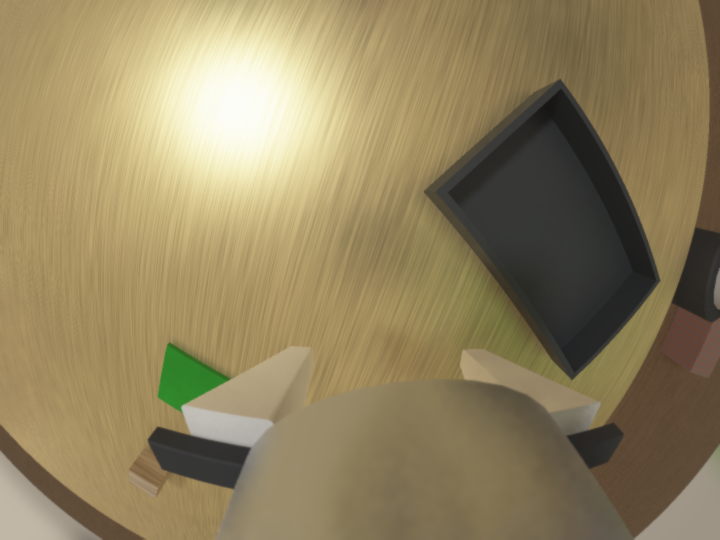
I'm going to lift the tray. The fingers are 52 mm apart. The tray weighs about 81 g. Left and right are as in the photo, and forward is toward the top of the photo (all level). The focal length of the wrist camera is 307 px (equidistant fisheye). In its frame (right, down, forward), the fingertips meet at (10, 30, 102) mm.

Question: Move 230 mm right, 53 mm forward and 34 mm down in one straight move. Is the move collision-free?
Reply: Yes.
